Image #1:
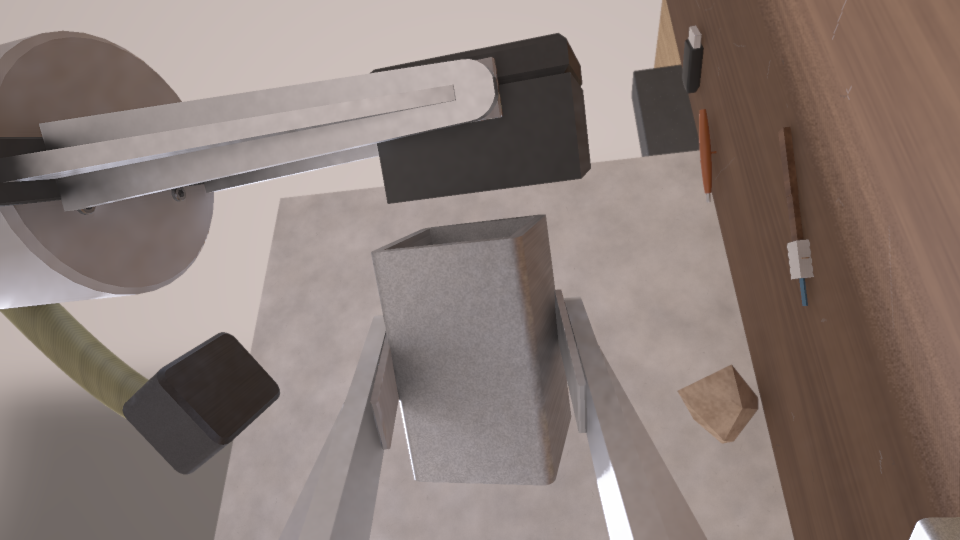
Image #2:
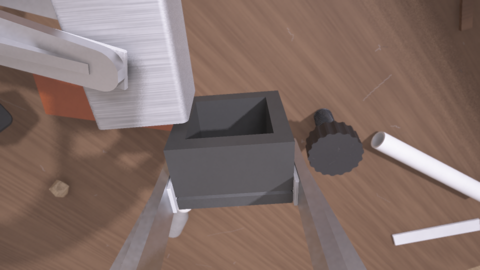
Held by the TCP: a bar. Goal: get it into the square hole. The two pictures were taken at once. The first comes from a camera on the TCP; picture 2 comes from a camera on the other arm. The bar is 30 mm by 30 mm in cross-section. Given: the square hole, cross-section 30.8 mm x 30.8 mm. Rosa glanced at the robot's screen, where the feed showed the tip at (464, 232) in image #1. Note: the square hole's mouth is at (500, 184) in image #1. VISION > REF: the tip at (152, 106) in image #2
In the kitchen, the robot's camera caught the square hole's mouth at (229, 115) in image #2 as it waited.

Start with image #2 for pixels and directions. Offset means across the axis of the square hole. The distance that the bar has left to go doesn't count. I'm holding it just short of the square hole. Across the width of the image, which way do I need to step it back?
To the right.
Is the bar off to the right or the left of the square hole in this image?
The left
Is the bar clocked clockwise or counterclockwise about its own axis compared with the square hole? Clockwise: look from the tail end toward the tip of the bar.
counterclockwise
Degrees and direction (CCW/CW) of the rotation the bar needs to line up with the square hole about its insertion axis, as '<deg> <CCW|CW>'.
2 CW
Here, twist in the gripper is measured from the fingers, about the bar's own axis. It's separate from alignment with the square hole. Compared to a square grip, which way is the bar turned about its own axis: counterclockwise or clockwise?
counterclockwise
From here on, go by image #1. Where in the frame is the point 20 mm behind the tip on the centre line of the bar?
(478, 323)
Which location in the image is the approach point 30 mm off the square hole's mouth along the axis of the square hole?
(515, 299)
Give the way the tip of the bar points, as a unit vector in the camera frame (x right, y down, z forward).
[-0.15, -0.97, -0.20]
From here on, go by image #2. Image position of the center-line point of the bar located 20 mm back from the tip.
(138, 53)
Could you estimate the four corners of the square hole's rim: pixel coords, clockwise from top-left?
(195, 101), (265, 96), (273, 133), (184, 139)
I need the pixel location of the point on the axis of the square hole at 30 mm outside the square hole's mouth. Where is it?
(221, 36)
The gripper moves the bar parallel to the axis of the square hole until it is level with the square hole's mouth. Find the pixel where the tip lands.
(156, 124)
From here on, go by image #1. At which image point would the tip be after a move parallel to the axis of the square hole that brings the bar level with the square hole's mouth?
(459, 196)
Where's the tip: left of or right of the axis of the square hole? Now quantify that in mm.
10 mm left
